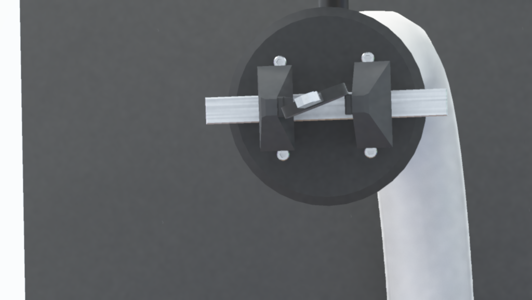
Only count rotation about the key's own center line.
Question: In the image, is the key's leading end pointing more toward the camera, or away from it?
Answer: toward
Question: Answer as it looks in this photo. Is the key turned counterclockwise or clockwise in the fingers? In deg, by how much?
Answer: 20° counterclockwise
